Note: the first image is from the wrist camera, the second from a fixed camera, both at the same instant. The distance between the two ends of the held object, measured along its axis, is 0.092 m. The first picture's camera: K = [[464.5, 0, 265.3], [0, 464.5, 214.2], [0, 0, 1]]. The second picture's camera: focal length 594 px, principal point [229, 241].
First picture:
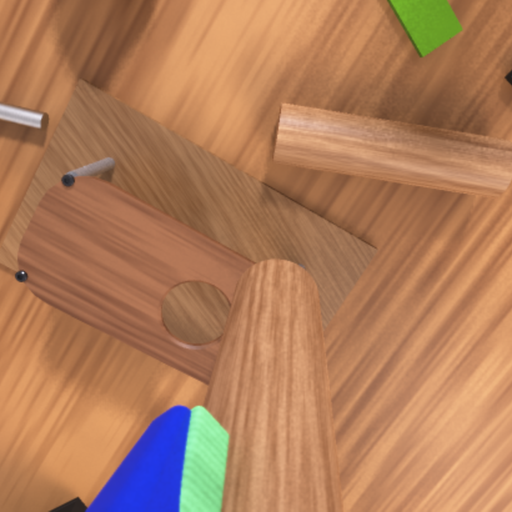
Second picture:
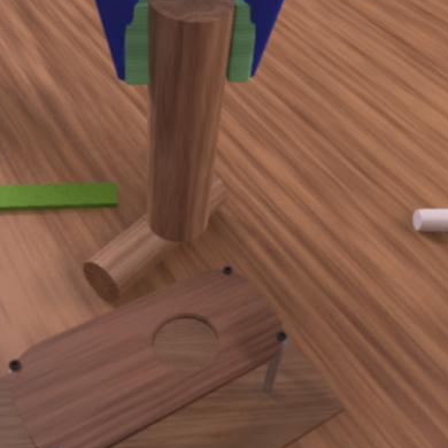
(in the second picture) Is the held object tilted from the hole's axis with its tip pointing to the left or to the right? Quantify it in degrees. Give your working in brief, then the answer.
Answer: Tip at [177, 218]
50 mm back along its center line: [184, 118]
If it were straight, that would be at [182, 111]
The difference has a component of 2.1 px to the right
At about 3.03 px/mm, that's 2.1 / 3.03 = 0.7 mm
Its back end leans asin(0.7 / 50) = 1° that way, so its tip points to the left
Answer: 1° left
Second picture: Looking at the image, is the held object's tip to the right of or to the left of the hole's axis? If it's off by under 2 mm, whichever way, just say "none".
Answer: left
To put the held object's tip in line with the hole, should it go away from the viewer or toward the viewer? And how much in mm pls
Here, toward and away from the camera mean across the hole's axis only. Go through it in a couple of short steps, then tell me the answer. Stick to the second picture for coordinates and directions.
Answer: The second picture: tip at [177, 218], hole at [186, 340]
The first picture: tip at [276, 298], hole at [195, 315]
Let g be the gap along the axis, d the offset away from the second picture's camera, and s the offset to the right in the second picture
s ≈ -6.3 mm
In the second picture it looks 47.3 mm out along the axis: 0.56 g + 0.83 d + 0.02 s = 47.3
In the first picture it looks -11.0 mm out along the axis: 0.46 g - 0.63 d + 0.62 s = -11.0
Solving: g = 32.7 mm, d = 35.1 mm
Answer: 35.1 mm toward
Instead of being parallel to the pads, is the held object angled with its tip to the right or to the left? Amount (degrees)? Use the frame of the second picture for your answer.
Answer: 0°
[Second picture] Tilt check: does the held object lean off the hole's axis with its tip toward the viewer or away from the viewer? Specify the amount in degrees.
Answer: 4° away
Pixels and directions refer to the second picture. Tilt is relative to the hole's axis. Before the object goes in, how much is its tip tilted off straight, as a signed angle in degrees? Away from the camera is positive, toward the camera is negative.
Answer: +4°
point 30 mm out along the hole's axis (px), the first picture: [180, 360]
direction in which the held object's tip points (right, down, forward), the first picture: [0.06, -0.28, 0.96]
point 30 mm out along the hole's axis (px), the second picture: [190, 293]
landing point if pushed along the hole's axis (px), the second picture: [175, 272]
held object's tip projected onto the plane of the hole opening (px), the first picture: [274, 259]
